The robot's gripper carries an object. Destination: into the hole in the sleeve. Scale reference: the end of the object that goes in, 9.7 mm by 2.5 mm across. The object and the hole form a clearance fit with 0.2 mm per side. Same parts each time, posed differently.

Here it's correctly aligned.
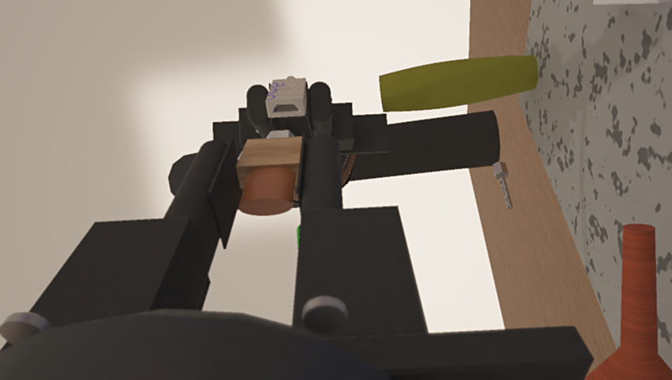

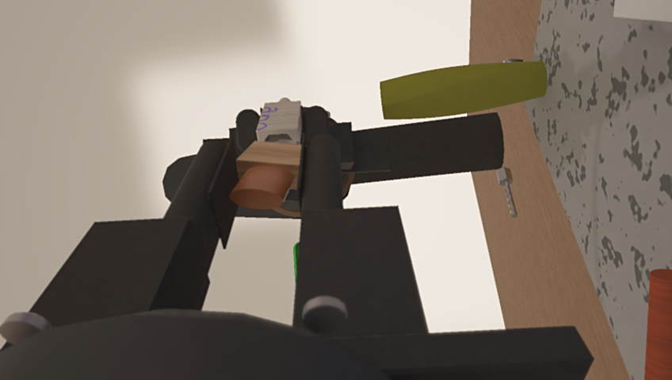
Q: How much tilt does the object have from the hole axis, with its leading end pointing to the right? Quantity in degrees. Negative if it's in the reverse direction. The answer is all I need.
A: 9
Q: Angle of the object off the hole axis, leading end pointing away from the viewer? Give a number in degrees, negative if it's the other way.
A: 8
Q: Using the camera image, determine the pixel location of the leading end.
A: (289, 143)

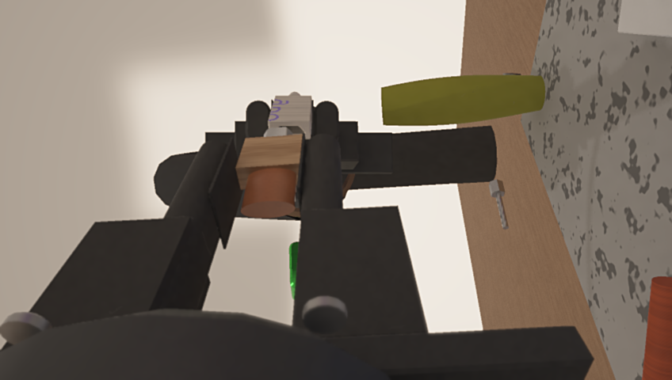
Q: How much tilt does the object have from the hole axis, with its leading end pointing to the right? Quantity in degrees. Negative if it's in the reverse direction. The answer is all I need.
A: -2
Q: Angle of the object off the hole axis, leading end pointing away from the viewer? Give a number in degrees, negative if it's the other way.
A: -2
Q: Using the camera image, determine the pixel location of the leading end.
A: (277, 130)

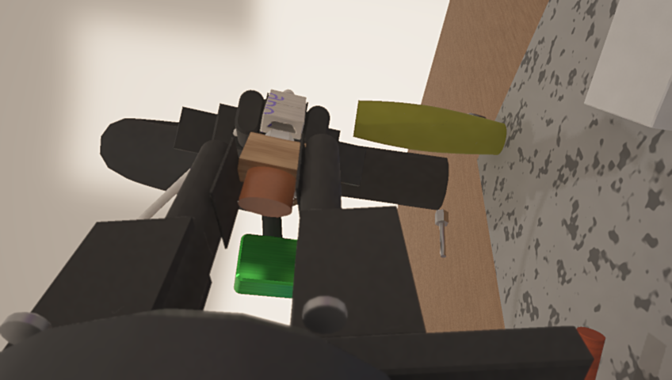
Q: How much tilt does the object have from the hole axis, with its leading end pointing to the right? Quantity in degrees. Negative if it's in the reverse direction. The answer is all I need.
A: 0
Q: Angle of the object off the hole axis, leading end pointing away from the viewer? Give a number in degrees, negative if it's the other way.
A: 0
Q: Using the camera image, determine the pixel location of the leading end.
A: (280, 133)

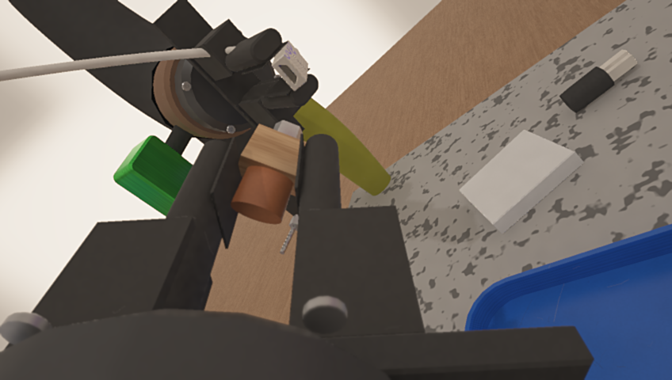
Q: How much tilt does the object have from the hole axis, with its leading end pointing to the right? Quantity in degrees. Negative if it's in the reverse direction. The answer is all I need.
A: 7
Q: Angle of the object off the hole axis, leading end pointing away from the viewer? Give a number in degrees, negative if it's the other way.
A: -9
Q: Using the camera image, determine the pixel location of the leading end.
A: (290, 126)

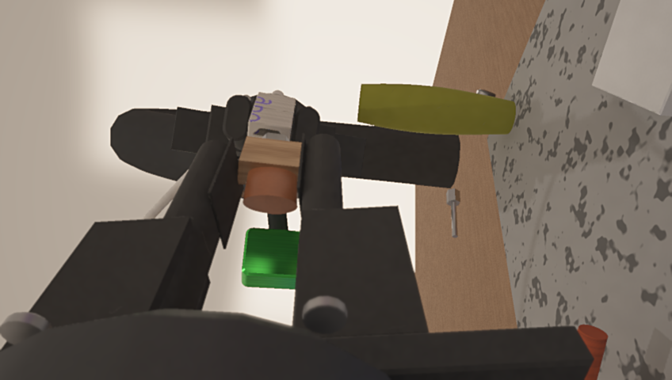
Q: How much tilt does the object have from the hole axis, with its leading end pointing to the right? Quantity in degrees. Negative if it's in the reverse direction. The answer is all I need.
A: -3
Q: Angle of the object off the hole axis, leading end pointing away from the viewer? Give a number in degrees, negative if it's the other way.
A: 7
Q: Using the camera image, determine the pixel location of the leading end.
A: (276, 136)

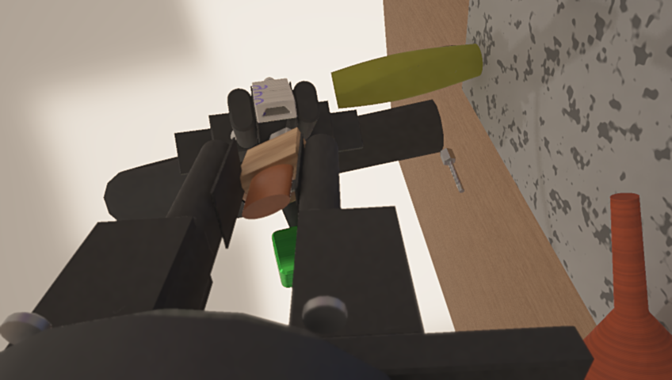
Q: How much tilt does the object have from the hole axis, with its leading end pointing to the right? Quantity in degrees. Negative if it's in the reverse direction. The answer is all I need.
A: 11
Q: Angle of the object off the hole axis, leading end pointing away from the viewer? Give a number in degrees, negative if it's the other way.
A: 2
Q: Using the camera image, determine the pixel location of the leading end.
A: (280, 133)

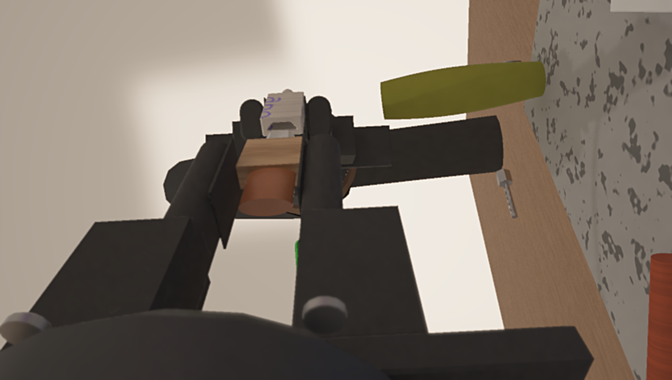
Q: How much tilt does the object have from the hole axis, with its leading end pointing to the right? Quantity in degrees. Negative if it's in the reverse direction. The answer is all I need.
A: 0
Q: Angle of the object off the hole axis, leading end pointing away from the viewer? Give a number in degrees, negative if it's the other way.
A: 0
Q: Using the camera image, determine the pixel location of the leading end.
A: (280, 133)
